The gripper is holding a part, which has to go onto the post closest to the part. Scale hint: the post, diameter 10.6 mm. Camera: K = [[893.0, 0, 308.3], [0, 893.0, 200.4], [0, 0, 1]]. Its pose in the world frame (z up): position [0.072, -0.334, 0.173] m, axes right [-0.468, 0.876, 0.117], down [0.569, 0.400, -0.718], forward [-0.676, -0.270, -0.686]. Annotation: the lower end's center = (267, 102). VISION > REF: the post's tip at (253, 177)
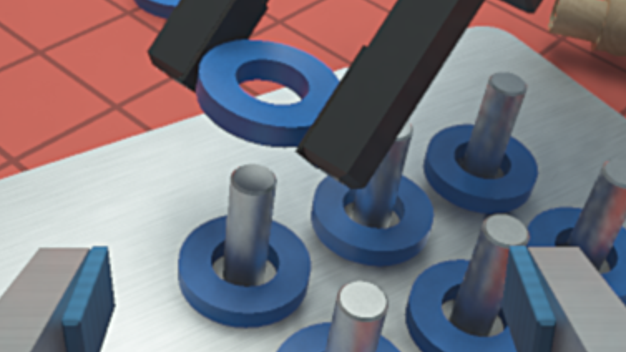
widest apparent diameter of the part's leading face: 144 px
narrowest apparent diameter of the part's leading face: 83 px
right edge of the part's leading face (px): (337, 116)
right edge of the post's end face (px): (274, 179)
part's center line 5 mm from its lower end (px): (271, 84)
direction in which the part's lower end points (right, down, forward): [-0.22, 0.73, 0.65]

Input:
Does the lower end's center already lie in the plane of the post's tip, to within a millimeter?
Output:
no
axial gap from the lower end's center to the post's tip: 10.9 mm
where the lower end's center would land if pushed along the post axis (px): (263, 139)
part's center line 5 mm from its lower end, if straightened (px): (269, 85)

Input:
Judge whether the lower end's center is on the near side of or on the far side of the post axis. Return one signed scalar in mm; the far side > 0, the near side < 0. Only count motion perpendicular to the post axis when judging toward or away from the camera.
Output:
13.5

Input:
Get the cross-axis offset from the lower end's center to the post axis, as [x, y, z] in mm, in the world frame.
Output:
[12.7, 4.9, 0.0]

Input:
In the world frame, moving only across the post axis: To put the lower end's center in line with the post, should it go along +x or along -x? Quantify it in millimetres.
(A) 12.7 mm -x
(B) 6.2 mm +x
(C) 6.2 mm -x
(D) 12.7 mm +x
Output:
D

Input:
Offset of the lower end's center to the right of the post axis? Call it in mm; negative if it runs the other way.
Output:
1.3

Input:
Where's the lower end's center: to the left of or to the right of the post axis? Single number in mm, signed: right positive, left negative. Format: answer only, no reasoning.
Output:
1.3

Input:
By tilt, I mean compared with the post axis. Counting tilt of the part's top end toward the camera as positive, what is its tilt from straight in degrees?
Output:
-2.2°

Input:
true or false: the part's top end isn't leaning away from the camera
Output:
false

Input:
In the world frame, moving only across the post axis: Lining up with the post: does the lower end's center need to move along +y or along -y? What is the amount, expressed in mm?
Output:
+y, 4.9 mm

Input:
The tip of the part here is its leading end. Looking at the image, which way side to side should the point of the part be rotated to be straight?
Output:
Right

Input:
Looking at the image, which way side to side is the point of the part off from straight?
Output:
Left
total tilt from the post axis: 6.2°
